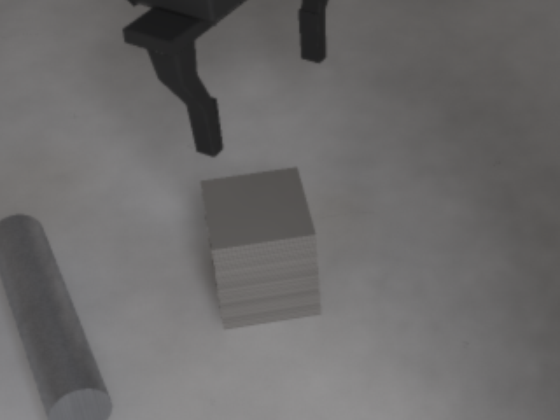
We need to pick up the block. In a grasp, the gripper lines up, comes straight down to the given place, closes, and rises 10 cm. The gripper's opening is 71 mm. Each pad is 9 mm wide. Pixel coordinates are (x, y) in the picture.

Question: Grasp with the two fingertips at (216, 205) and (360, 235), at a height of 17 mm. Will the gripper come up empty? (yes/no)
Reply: yes
